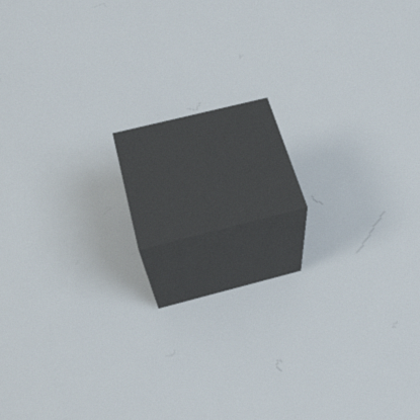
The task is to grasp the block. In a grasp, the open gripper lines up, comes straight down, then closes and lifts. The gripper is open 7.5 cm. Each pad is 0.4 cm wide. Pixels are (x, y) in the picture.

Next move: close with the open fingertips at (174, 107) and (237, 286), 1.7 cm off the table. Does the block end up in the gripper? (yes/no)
yes
